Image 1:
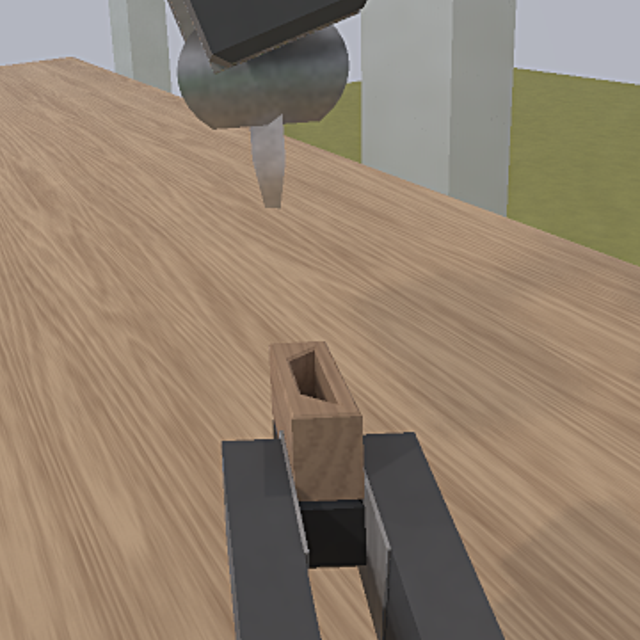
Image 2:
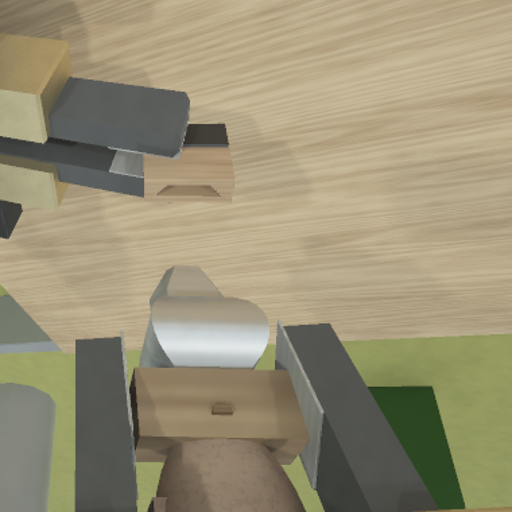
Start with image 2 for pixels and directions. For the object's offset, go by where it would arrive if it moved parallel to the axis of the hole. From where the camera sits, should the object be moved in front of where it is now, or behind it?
behind

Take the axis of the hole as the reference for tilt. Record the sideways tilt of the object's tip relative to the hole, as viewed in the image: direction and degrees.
Left, 5°

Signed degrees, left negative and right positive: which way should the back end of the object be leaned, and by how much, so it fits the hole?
-5°

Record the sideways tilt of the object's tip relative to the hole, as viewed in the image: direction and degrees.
Left, 5°

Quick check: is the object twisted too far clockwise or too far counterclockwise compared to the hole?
clockwise

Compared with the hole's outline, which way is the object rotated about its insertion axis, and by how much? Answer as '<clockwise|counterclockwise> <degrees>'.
clockwise 7

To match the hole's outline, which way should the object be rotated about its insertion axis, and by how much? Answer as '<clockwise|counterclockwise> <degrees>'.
counterclockwise 7

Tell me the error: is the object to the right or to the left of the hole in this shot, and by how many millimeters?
To the left, 2 millimeters
